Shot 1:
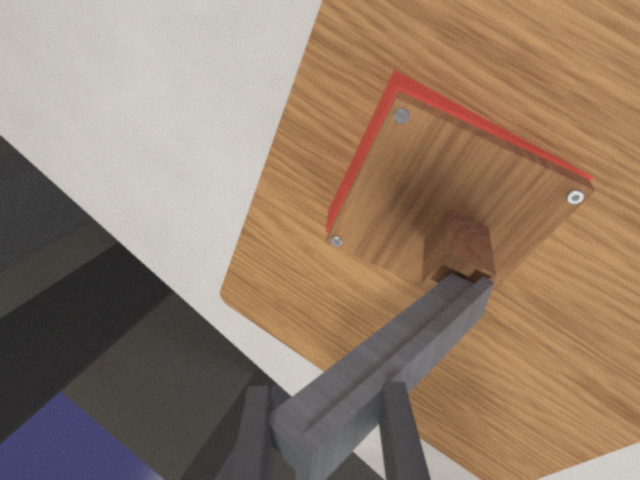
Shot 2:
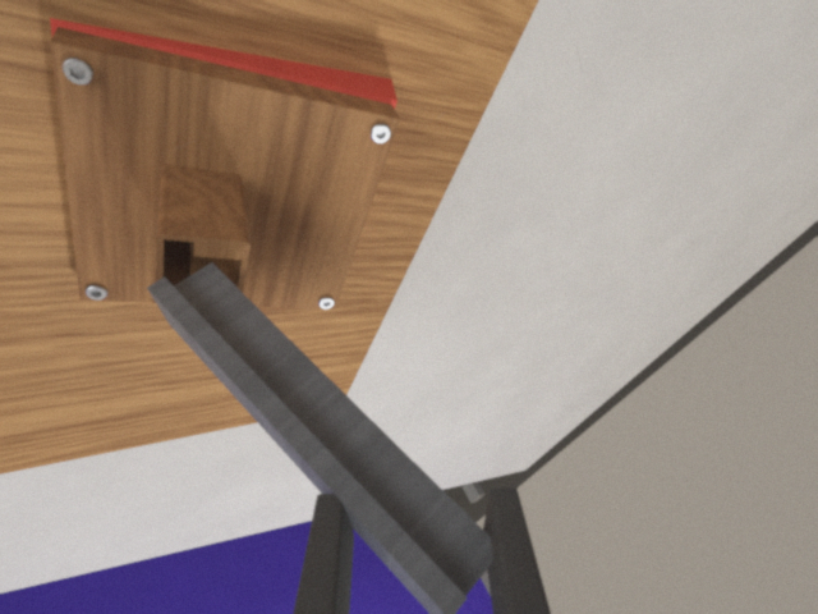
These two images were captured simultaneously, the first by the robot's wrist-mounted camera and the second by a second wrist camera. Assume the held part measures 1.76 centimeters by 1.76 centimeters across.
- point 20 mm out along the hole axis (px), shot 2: (203, 322)
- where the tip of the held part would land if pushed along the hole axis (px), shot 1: (467, 281)
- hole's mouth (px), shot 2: (202, 271)
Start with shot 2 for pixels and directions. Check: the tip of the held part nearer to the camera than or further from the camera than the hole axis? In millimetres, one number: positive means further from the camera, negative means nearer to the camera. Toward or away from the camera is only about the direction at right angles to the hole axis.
+2.0
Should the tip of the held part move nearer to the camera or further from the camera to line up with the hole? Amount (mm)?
nearer, 2.0 mm
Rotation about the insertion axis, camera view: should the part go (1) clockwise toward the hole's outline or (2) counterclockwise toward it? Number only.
1
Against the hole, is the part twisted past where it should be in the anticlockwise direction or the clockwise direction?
anticlockwise
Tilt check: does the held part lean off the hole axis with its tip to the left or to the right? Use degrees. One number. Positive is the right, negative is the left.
-31.7
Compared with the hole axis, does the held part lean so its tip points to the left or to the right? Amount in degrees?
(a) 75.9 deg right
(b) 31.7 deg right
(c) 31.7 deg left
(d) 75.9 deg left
c
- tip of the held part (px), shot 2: (187, 288)
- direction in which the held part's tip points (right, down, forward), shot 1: [0.69, -0.31, 0.65]
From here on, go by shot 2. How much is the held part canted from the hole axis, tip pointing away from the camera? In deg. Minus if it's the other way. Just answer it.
-0.6
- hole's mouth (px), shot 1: (457, 281)
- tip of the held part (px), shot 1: (468, 290)
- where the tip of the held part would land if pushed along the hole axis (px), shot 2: (187, 276)
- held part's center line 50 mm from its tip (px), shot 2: (306, 412)
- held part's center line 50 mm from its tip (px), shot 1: (402, 348)
